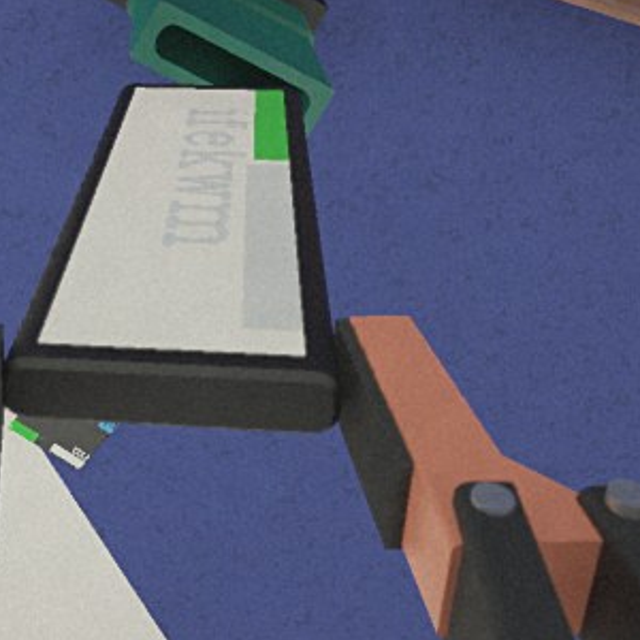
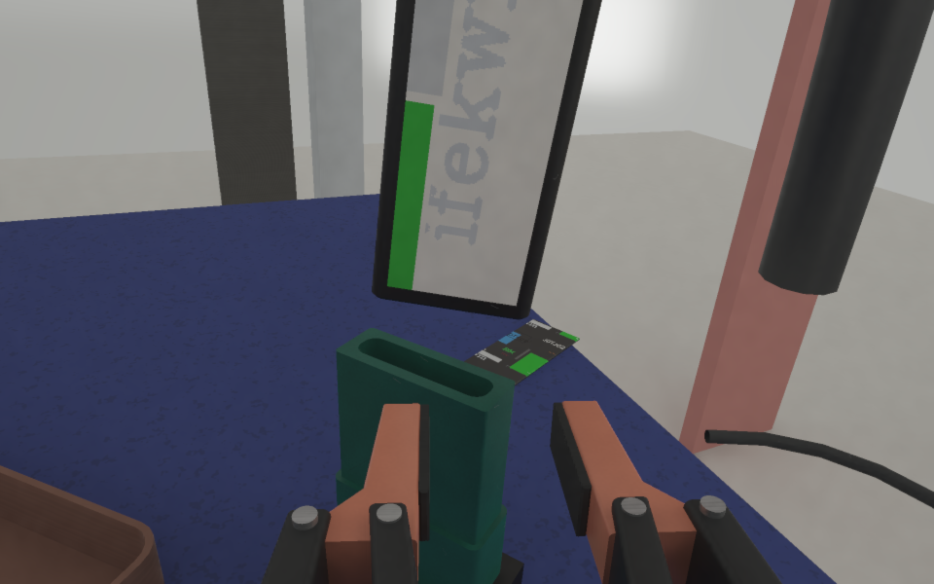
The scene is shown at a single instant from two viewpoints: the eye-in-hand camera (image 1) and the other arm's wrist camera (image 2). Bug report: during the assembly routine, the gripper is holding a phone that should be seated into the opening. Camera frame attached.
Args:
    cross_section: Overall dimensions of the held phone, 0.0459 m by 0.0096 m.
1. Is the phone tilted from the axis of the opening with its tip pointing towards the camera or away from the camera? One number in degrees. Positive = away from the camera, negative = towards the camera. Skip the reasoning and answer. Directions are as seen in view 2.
3

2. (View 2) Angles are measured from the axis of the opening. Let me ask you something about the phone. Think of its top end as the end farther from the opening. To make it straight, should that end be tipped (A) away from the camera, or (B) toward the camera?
A

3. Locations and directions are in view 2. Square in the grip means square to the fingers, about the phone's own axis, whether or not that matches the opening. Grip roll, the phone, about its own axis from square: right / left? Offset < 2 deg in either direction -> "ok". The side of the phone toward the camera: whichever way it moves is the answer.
ok

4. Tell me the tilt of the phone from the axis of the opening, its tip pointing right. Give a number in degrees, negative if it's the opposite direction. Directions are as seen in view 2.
-5

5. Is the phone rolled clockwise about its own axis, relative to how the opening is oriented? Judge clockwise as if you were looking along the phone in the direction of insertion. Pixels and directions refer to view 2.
No

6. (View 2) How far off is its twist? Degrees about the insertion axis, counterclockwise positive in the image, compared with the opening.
+29
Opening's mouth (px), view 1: x=232, y=74
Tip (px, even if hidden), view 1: x=209, y=102
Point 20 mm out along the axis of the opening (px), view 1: x=238, y=98
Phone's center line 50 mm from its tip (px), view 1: x=199, y=170
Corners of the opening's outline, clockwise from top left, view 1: x=166, y=19, x=316, y=96, x=296, y=127, x=148, y=51
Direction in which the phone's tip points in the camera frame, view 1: [0.11, -0.31, 0.94]
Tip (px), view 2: x=450, y=302
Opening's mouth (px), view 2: x=423, y=365
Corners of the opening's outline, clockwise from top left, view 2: x=352, y=348, x=373, y=335, x=498, y=383, x=480, y=400
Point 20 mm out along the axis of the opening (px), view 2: x=424, y=307
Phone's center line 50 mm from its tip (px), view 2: x=477, y=131
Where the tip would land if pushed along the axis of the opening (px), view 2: x=447, y=366
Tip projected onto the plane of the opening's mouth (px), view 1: x=205, y=75

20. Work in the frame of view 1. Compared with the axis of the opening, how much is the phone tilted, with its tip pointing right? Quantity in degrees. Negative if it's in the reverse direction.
5
